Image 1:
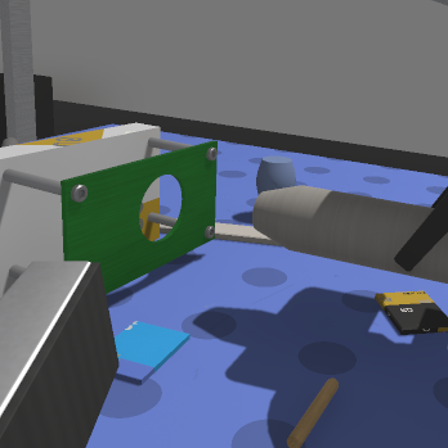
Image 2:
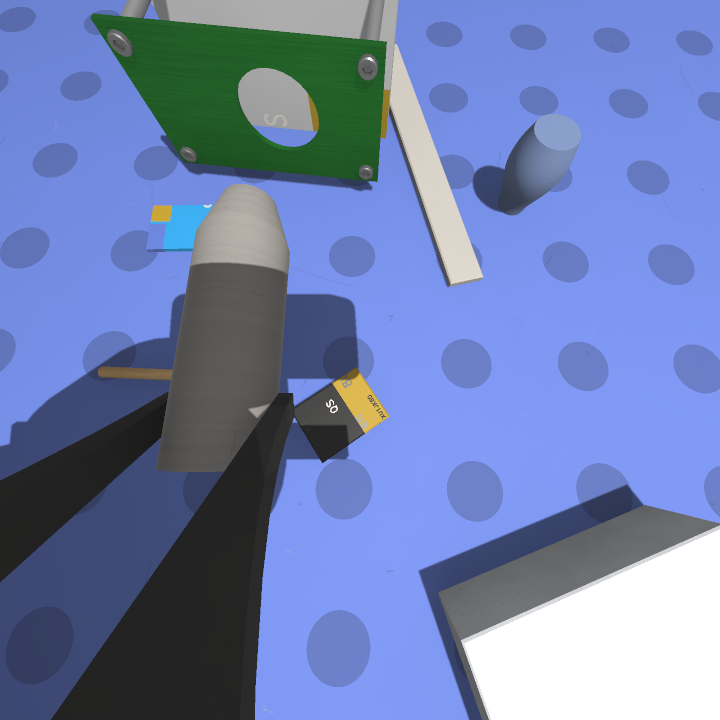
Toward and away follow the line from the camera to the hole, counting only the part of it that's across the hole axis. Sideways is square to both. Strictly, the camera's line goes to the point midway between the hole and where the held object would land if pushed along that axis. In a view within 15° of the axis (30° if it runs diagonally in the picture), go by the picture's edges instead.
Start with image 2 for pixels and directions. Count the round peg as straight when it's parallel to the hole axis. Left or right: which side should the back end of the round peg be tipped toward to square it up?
Left
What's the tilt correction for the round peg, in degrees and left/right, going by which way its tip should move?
5° right
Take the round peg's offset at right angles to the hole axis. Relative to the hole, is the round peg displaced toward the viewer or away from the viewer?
Toward the viewer
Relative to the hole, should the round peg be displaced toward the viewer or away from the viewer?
Away from the viewer
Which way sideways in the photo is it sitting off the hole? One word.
left
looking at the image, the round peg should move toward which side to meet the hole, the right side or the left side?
the right side
